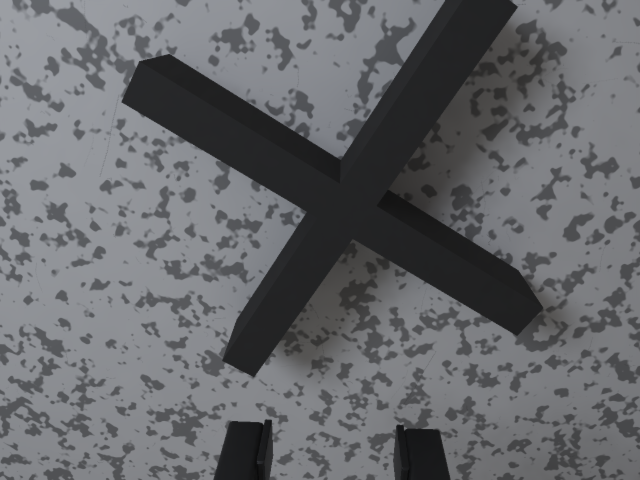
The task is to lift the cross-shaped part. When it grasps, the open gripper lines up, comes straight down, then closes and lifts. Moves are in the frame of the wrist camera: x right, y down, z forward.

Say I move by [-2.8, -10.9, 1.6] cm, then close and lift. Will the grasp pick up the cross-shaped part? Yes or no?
No

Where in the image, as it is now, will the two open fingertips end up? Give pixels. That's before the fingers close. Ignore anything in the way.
[194, 95] and [304, 97]
